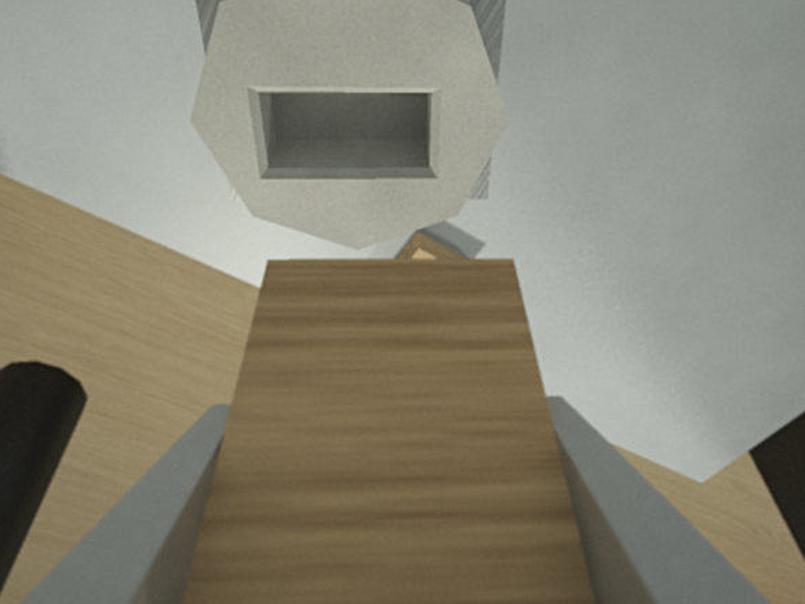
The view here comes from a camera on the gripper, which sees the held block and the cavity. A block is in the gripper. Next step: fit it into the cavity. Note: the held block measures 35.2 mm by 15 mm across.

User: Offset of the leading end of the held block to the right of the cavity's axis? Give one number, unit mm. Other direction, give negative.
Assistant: 9

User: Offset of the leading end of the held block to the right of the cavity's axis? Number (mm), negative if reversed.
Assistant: 9

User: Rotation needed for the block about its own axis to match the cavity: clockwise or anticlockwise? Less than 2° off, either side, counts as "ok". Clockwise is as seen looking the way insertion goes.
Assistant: ok

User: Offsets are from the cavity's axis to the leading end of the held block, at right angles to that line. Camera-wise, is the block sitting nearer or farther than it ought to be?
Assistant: nearer

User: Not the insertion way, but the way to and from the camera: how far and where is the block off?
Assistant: 8 mm too close to the camera

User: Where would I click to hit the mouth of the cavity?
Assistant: x=347, y=135

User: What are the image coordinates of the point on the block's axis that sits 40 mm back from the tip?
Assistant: x=391, y=540

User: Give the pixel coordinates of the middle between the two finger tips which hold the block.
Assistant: x=390, y=432

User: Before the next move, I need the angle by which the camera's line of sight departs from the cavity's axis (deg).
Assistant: 26°

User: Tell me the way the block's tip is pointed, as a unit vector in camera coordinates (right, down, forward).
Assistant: [-0.05, -0.61, 0.79]

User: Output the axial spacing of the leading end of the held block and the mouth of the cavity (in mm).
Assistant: 70 mm

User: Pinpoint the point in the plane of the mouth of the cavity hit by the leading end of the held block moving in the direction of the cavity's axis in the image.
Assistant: x=388, y=104

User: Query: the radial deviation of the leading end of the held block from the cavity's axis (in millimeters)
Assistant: 13 mm
